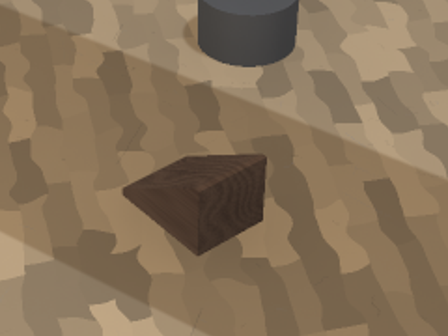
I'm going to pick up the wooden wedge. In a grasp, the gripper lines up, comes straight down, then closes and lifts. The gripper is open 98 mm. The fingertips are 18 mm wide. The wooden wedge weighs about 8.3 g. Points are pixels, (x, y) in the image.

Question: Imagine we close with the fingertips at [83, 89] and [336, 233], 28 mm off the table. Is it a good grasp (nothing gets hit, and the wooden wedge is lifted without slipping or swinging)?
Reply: No.
